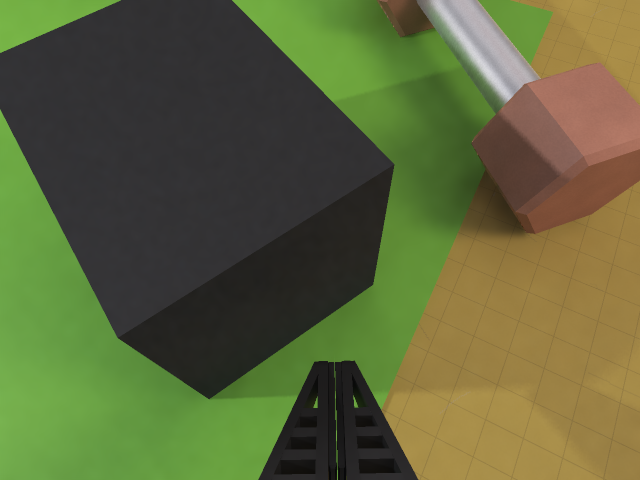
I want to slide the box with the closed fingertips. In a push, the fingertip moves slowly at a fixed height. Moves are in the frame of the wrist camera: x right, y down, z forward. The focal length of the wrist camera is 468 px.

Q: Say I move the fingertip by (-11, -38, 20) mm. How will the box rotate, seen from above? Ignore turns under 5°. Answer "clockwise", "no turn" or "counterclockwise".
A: counterclockwise
